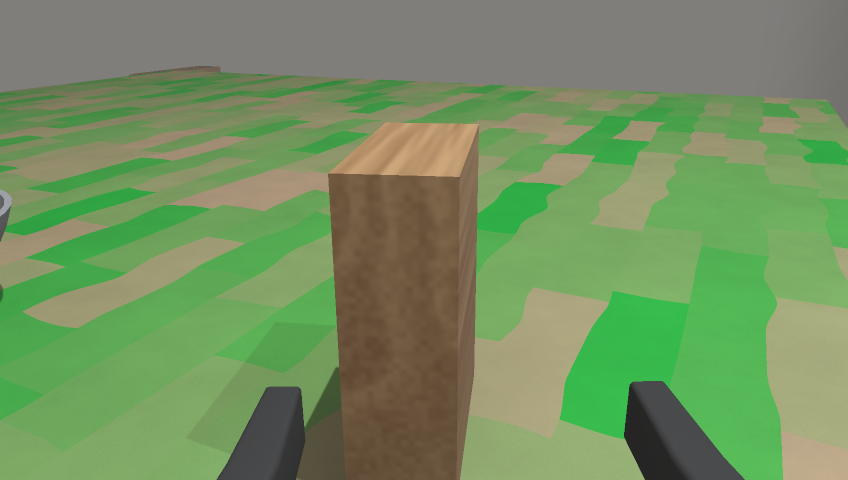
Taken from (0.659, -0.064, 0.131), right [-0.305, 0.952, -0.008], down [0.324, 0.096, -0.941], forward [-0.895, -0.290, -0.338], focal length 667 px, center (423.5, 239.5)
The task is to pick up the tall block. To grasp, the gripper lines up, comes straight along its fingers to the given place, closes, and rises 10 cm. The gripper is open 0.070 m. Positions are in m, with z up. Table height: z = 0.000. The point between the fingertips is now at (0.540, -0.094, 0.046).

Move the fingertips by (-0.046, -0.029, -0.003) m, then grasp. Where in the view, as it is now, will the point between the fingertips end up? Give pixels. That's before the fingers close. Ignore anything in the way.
(407, 317)

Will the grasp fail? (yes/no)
no

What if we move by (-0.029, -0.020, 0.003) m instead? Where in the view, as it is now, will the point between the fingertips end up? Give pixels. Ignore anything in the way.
(421, 327)

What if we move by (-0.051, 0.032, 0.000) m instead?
(626, 328)

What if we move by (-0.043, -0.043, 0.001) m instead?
(357, 303)

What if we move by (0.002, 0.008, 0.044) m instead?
(508, 225)
